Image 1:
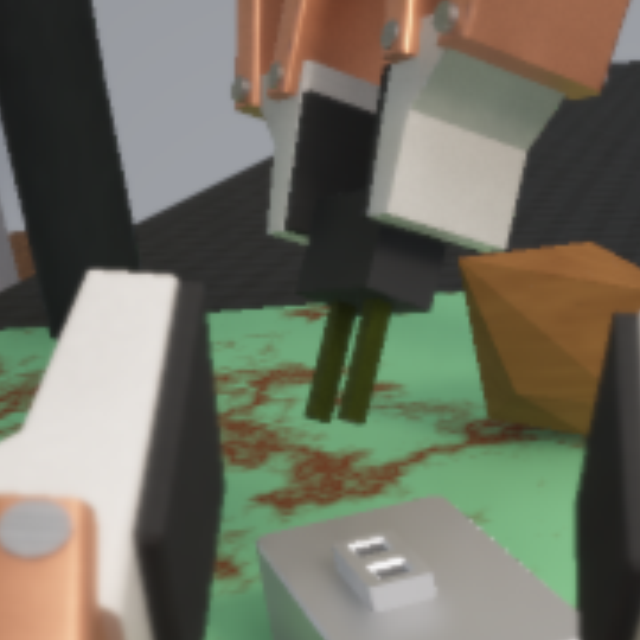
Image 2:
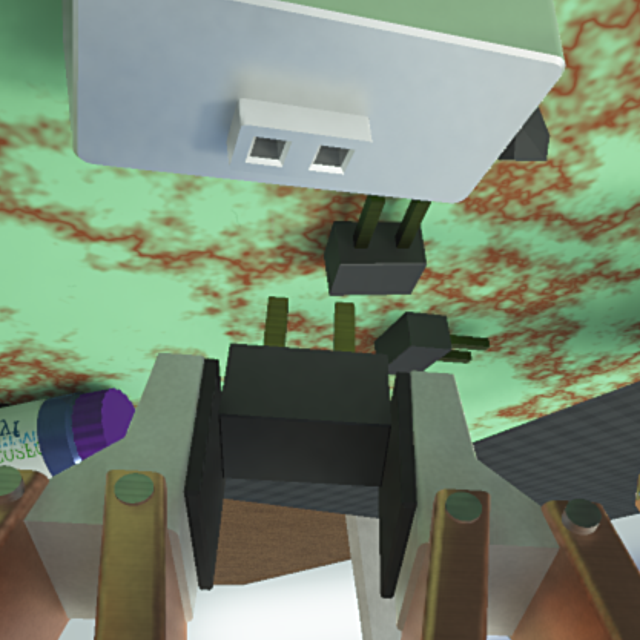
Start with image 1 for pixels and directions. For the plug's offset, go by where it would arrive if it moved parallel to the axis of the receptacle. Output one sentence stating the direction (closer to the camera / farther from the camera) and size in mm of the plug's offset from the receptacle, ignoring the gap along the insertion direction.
The plug is 1.2 mm closer to the camera.
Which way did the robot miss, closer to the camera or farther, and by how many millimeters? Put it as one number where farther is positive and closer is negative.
-1.2 mm
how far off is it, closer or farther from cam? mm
closer, 1.2 mm
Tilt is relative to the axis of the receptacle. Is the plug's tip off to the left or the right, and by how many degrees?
The left, 22°
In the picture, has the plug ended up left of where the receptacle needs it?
Yes
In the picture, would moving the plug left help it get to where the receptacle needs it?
No
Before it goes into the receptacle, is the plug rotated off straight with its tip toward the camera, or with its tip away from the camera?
It's rotated with its tip toward the camera.
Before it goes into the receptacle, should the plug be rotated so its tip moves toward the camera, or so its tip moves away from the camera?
It should be rotated so its tip moves away from the camera.
